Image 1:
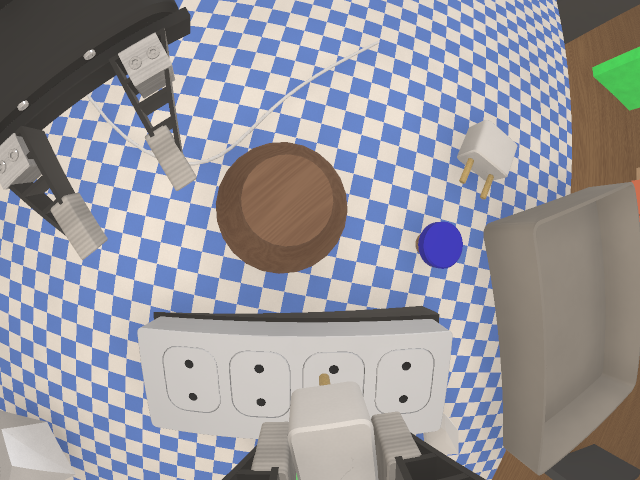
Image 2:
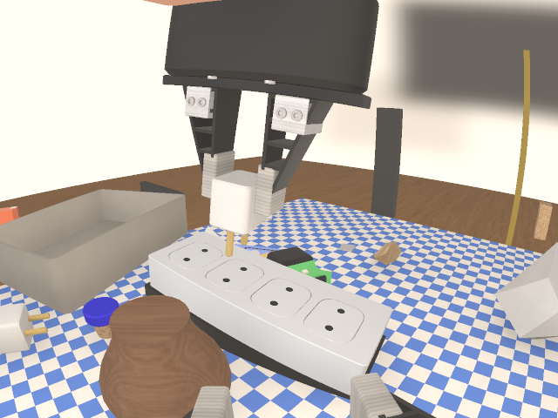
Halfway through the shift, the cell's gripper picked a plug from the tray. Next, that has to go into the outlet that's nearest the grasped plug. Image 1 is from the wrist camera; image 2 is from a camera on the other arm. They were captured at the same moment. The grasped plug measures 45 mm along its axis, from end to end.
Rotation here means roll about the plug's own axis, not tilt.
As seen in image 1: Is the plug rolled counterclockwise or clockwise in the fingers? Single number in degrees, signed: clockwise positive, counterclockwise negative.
-4.5
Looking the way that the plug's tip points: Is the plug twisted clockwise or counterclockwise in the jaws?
Counterclockwise
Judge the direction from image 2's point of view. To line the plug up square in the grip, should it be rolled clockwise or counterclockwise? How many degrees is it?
Clockwise, 4.5°
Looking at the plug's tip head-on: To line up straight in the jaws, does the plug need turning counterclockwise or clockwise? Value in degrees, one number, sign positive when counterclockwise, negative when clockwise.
4.5
